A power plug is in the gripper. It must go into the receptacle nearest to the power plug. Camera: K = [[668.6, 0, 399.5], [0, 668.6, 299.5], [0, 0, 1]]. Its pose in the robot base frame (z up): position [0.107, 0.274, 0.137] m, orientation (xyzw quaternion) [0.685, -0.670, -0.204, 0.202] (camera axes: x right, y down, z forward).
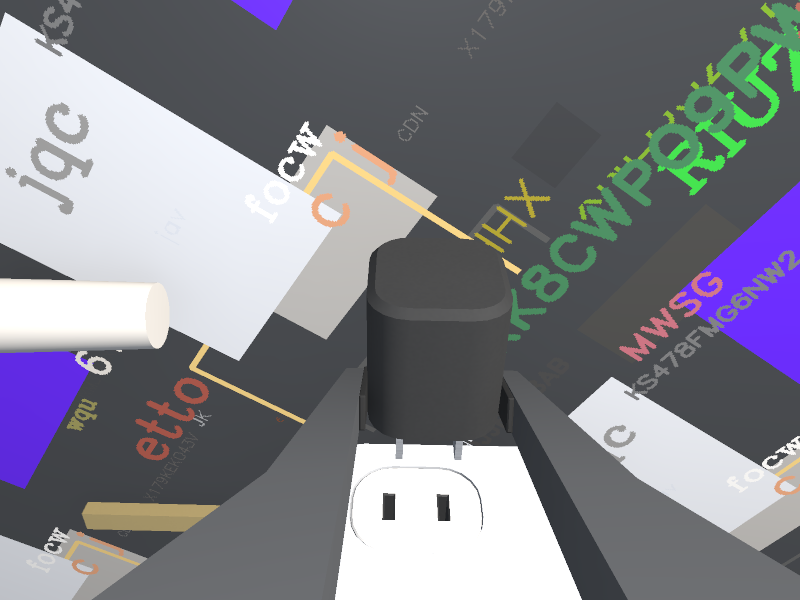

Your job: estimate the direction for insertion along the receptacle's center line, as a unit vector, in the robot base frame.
[-1.00, 0.00, 0.00]
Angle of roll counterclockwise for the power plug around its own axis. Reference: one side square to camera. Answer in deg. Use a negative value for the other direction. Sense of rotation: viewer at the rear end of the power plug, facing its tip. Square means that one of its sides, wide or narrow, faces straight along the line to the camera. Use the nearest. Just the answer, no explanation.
4
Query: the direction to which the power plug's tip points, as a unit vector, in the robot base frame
[-1.00, 0.00, 0.00]
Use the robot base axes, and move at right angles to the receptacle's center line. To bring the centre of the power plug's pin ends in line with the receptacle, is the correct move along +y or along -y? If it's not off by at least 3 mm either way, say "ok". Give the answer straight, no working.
ok
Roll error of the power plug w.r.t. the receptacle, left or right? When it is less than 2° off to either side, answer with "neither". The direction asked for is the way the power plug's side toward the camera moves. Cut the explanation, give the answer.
neither
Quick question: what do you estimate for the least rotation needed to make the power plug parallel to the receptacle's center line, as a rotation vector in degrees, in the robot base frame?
[0, 0, 0]
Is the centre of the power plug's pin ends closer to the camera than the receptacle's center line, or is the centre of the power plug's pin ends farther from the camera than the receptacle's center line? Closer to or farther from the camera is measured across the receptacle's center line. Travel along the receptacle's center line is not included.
Farther
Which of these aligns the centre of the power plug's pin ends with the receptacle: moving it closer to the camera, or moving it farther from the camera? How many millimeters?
2 mm closer
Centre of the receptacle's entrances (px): (416, 506)
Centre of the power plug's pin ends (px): (427, 449)
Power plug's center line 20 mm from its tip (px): (432, 380)
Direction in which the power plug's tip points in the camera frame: [-0.02, 0.83, 0.55]
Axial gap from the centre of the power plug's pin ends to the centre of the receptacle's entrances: 17 mm
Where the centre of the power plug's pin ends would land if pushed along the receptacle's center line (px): (424, 501)
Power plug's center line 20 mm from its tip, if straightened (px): (432, 380)
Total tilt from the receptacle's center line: 0°
